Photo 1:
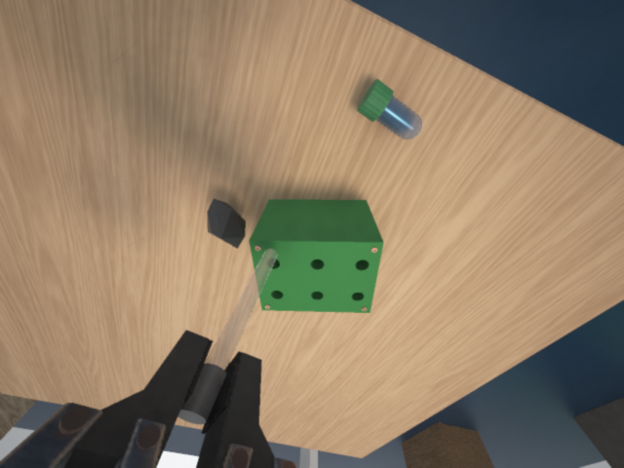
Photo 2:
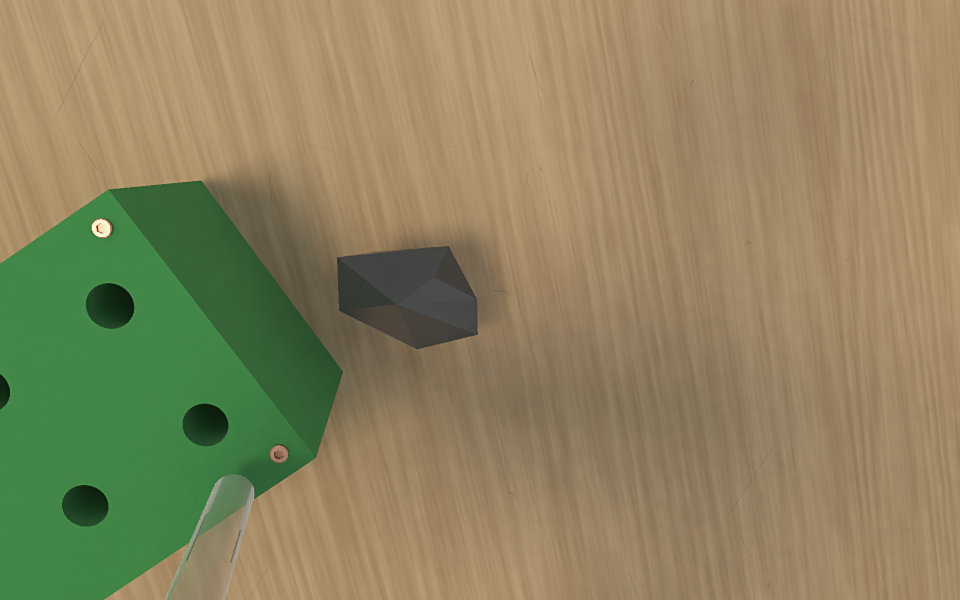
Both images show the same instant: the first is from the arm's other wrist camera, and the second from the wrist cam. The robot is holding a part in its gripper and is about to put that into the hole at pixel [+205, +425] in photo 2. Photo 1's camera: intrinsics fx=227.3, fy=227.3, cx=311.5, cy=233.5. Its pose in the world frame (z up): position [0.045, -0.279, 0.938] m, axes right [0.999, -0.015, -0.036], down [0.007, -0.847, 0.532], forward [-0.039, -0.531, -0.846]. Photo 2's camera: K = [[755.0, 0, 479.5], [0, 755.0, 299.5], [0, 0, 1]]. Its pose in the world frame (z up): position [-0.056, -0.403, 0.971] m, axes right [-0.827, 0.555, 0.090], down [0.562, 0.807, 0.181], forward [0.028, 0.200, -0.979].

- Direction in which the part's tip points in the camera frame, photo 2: [-0.18, -0.13, 0.97]
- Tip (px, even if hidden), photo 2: [233, 492]
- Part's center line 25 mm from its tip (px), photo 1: [258, 280]
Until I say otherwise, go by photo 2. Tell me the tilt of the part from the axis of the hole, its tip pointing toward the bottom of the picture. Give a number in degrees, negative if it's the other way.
3
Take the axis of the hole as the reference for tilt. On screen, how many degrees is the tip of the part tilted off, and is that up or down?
3°, down
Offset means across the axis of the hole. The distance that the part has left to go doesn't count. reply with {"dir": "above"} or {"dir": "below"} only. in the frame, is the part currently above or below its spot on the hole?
{"dir": "below"}
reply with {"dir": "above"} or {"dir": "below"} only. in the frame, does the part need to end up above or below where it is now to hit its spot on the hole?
{"dir": "above"}
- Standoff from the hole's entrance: 6.6 mm
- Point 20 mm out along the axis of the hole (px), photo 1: [267, 284]
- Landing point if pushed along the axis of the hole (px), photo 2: [240, 478]
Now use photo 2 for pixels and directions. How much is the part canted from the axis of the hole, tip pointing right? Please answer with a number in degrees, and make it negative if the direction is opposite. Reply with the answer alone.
-5
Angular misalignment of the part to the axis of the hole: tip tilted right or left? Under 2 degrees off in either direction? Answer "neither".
Left
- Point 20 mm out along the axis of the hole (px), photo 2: [176, 462]
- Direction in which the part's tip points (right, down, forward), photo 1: [0.14, -0.52, 0.84]
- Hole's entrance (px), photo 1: [273, 263]
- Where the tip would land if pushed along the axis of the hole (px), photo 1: [273, 247]
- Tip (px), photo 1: [271, 253]
